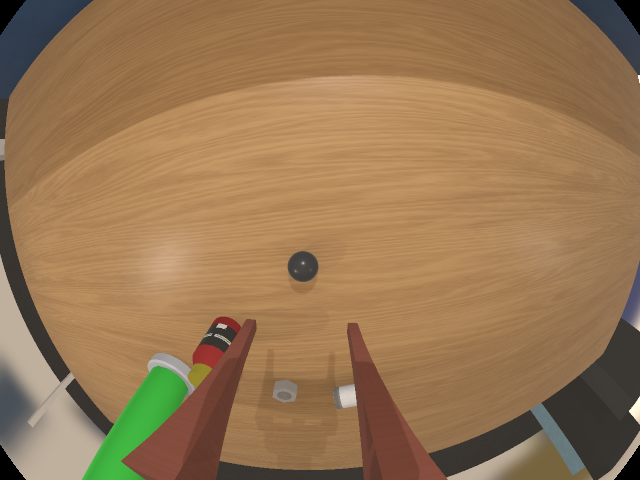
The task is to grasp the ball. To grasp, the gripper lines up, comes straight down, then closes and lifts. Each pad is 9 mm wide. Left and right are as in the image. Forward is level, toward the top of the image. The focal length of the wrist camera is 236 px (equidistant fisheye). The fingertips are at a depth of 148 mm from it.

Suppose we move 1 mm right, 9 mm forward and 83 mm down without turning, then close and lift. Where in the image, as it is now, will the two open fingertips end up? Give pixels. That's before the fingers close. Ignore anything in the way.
[276, 265] and [339, 266]

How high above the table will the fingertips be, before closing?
12 mm

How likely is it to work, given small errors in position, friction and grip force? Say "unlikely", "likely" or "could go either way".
likely

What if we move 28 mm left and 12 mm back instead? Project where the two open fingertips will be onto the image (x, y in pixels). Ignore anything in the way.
[222, 334] and [305, 341]

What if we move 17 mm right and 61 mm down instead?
[290, 284] and [359, 285]

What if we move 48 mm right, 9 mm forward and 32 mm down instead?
[326, 291] and [402, 290]

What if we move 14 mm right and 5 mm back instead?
[276, 330] and [366, 331]

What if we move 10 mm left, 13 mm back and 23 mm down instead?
[253, 319] and [330, 323]

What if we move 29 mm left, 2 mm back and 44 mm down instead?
[236, 293] and [306, 297]

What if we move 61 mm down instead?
[272, 283] and [340, 285]

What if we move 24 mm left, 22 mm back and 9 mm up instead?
[225, 352] and [311, 360]
